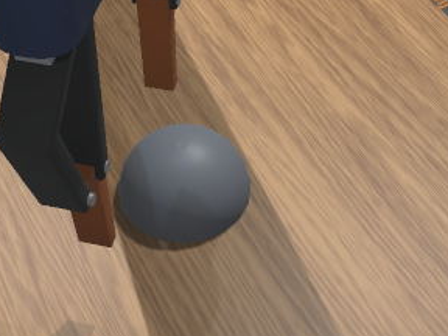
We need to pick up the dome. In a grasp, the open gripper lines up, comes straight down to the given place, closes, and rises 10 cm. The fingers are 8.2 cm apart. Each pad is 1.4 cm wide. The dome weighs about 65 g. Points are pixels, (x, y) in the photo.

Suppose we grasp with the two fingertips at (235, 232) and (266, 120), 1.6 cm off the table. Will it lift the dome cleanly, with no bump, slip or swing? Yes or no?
No
